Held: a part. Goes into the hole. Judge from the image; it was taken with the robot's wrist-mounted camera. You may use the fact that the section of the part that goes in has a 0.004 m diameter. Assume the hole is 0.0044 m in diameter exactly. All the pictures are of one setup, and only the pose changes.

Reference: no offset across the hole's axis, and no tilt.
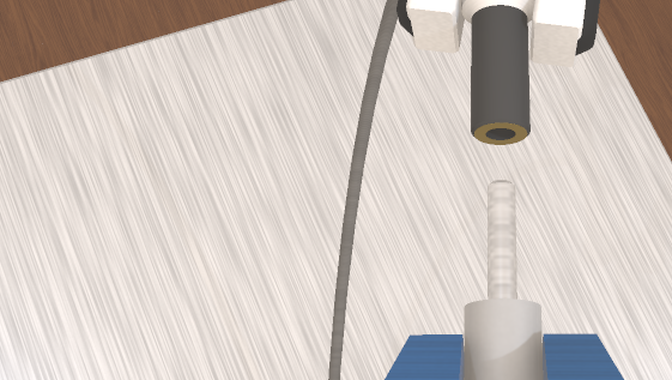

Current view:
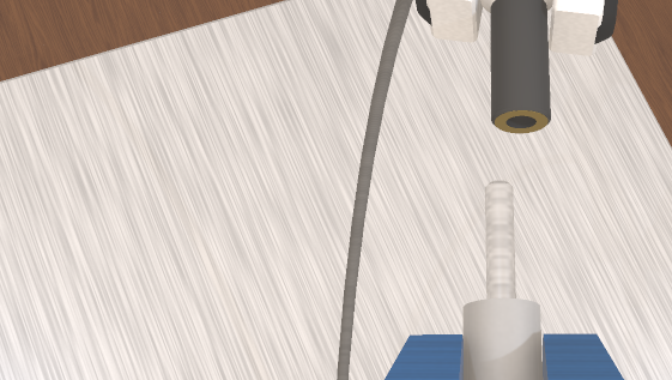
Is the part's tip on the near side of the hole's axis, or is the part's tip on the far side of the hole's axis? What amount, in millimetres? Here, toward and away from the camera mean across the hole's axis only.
1 mm to the far side
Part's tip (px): (498, 183)
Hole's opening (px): (521, 122)
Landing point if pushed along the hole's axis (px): (498, 126)
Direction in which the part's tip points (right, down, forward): [-0.01, -0.94, 0.35]

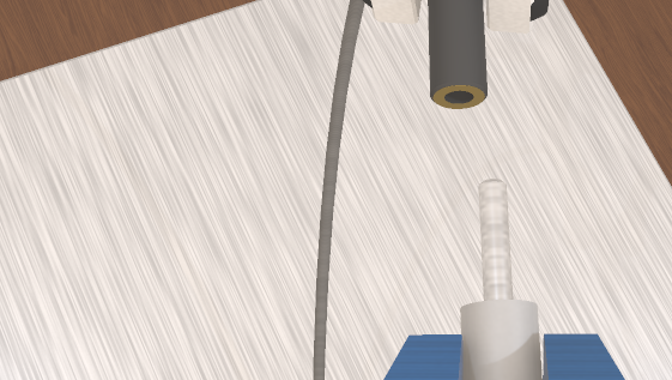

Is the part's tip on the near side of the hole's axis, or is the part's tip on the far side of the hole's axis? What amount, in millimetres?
2 mm to the near side
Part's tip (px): (492, 181)
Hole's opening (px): (459, 97)
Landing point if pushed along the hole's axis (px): (487, 89)
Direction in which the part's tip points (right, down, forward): [-0.04, -0.95, 0.32]

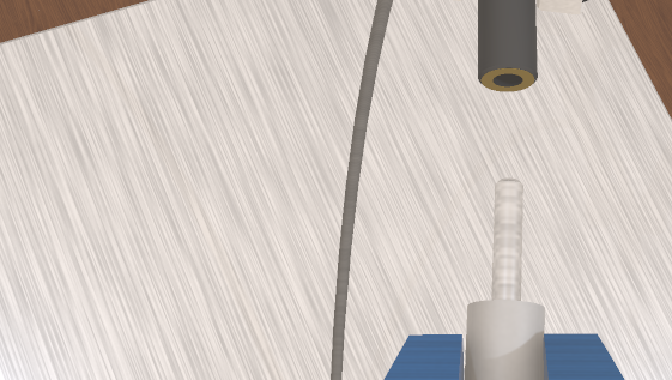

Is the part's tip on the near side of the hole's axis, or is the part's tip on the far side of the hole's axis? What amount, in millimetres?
1 mm to the far side
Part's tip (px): (509, 181)
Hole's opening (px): (507, 80)
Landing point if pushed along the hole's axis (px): (507, 84)
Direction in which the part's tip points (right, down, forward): [0.04, -0.95, 0.30]

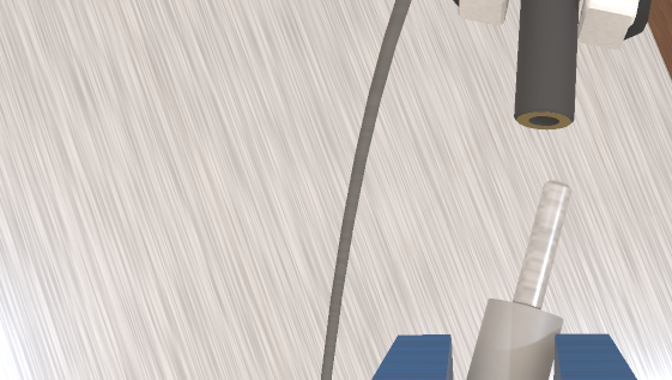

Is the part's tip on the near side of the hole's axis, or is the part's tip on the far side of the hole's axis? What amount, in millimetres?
2 mm to the near side
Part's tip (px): (558, 183)
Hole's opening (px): (544, 120)
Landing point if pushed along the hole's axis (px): (561, 116)
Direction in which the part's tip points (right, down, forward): [0.27, -0.94, 0.21]
